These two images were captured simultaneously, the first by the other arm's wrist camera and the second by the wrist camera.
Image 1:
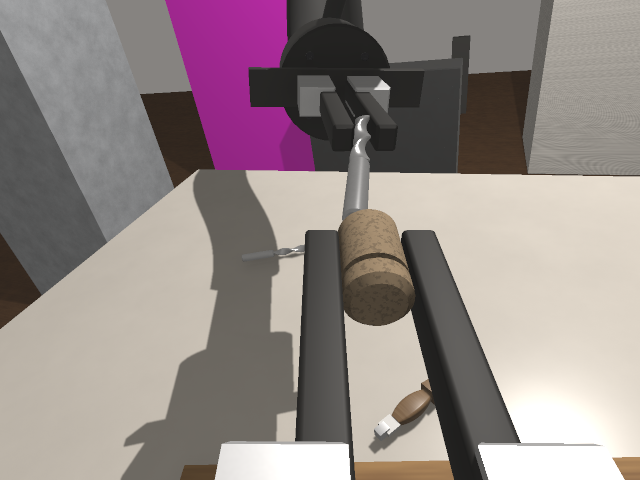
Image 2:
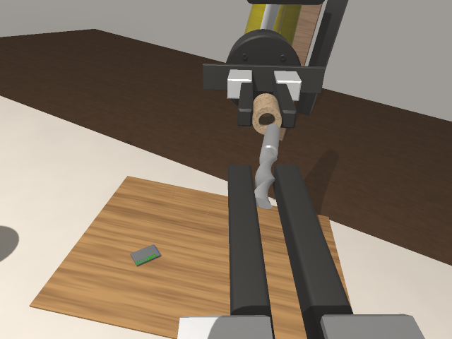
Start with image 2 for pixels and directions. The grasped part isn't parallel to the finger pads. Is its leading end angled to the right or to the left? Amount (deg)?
11° right

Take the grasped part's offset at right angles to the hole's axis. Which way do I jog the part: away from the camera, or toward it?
toward

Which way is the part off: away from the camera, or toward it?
away

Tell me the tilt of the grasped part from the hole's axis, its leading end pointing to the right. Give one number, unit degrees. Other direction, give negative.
+6

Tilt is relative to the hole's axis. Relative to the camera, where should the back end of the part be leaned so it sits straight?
Away from the camera

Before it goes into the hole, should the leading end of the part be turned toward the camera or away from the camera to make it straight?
toward

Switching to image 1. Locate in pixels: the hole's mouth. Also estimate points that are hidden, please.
(367, 234)

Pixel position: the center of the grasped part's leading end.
(354, 220)

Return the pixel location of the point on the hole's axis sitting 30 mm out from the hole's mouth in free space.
(359, 187)

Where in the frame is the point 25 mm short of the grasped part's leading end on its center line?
(358, 179)

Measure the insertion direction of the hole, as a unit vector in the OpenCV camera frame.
[-0.01, 0.57, -0.82]

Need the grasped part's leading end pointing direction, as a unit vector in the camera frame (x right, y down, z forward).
[-0.12, 0.63, -0.77]

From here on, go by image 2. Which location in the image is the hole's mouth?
(267, 121)

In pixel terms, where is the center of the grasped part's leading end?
(272, 129)

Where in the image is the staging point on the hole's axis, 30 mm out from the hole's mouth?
(269, 142)

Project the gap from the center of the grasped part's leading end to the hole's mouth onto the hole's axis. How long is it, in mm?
10.0 mm

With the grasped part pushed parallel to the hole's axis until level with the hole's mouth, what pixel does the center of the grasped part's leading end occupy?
(271, 123)

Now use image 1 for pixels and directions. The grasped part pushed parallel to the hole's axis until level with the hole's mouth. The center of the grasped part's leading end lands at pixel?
(356, 238)

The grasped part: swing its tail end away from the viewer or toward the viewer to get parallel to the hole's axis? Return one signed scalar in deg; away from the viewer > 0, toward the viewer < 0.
+3

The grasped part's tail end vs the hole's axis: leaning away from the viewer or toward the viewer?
toward
